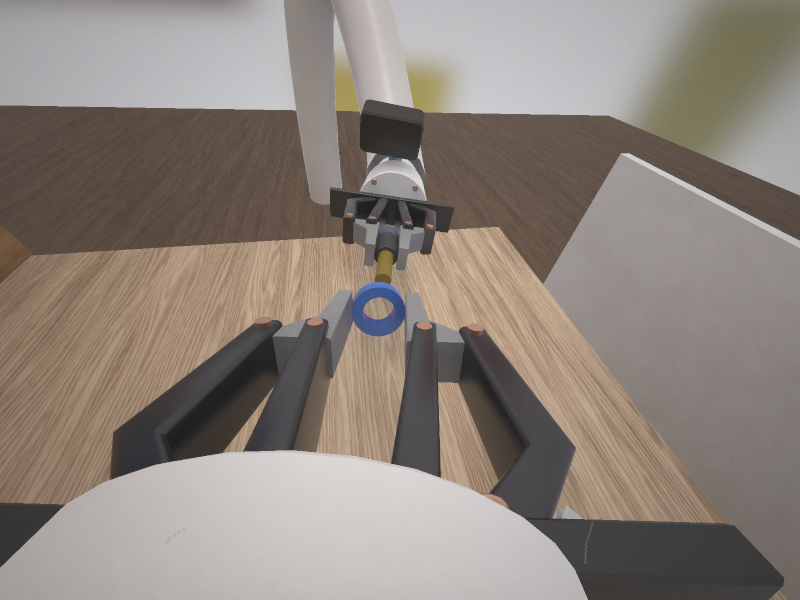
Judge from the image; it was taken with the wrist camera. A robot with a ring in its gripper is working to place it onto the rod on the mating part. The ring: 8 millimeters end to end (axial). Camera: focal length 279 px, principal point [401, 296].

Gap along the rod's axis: 27 mm
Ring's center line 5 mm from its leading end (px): [378, 310]

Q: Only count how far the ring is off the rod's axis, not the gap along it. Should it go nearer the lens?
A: No

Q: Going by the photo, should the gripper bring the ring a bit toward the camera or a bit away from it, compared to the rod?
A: A bit away from the camera, 4 mm.
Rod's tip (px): [382, 281]
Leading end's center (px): [378, 305]
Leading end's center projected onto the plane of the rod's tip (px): [382, 273]

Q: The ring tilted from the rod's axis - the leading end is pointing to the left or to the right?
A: Left
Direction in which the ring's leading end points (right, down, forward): [-0.13, -0.34, 0.93]

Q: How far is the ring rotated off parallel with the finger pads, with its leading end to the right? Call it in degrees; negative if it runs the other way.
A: -8

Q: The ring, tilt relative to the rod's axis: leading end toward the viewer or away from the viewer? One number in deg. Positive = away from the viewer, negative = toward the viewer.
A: 16
